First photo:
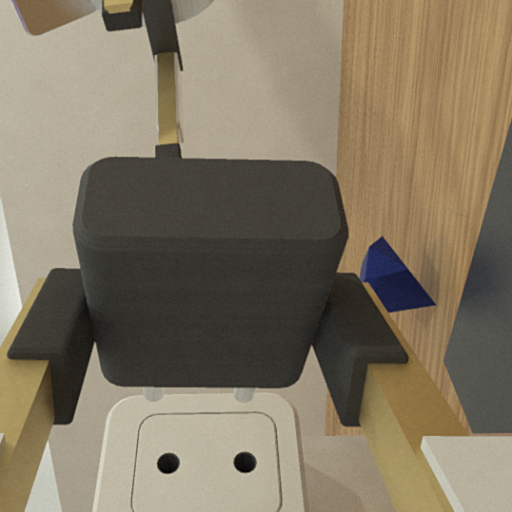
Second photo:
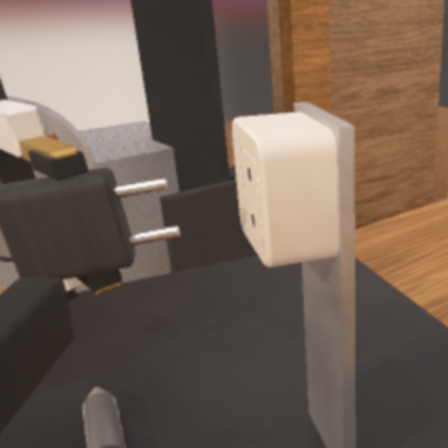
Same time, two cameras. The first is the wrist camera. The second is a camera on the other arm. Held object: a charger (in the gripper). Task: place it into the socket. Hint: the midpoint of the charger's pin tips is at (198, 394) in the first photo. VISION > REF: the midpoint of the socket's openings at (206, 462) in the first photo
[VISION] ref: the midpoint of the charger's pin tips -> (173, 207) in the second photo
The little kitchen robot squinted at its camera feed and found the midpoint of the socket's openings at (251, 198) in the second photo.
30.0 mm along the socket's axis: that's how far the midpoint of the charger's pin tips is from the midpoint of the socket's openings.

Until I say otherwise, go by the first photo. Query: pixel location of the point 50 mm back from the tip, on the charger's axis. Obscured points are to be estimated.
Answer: (208, 236)

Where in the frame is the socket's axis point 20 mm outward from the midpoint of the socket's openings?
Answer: (201, 419)

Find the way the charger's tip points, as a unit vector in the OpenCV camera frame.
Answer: [-0.03, 0.62, 0.78]

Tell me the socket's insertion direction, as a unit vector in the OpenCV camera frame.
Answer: [0.06, 0.71, 0.70]

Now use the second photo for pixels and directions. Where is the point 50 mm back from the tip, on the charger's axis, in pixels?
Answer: (35, 232)

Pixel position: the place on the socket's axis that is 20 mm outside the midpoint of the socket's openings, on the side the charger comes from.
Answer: (200, 204)

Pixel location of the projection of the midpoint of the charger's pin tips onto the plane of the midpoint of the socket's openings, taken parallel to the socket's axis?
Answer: (251, 197)

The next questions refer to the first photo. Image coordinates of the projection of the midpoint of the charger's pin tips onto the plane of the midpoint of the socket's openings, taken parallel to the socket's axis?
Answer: (206, 463)

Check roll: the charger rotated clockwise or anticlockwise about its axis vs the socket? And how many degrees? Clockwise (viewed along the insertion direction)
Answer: anticlockwise, 1 degree

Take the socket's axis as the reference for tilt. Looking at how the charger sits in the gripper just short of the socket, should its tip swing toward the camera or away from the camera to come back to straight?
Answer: Its tip should swing 8° toward the camera.

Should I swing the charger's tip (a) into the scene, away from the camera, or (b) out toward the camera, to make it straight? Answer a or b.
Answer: b
